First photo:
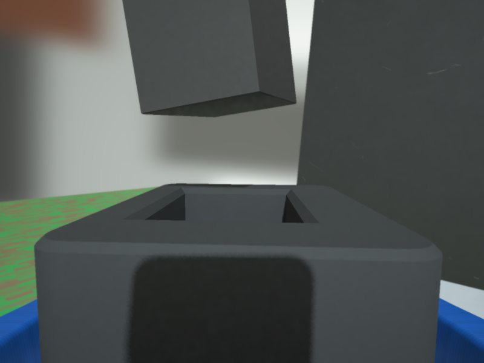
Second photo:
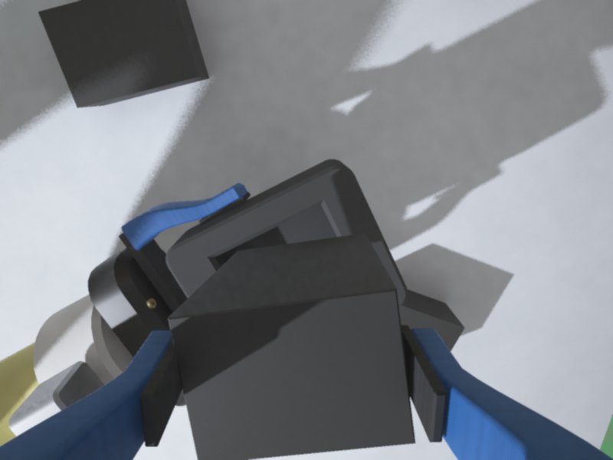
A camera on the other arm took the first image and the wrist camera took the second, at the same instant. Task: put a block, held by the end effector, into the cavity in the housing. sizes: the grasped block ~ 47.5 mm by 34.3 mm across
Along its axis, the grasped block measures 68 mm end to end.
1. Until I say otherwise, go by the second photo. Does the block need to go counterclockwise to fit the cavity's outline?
Yes
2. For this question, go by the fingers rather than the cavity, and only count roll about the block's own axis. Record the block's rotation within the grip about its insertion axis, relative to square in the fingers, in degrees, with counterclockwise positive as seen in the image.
+9°
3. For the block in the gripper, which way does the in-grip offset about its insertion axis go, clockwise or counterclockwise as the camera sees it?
counterclockwise
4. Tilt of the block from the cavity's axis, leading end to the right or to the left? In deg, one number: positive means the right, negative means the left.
5
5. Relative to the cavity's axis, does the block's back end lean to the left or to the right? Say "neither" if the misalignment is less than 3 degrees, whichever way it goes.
Left
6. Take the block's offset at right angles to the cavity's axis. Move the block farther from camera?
Yes
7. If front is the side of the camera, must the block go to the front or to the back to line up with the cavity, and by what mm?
To the back, 4 mm.
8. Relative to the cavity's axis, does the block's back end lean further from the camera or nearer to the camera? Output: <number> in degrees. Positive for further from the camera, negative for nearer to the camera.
-6
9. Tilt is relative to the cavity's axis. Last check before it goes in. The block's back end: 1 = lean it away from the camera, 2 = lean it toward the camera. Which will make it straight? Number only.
1
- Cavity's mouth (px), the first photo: [229, 200]
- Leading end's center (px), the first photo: [230, 108]
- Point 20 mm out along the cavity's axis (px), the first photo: [230, 134]
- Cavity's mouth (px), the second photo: [287, 270]
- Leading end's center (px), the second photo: [307, 286]
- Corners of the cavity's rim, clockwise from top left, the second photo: [213, 258], [321, 205], [359, 281], [256, 330]
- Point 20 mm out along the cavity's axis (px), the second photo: [287, 288]
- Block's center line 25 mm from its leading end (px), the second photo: [303, 309]
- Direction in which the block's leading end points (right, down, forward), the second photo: [0.06, -0.15, 0.99]
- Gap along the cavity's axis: 29 mm
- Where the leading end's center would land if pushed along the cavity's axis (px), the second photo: [304, 260]
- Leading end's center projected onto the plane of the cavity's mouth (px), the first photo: [230, 195]
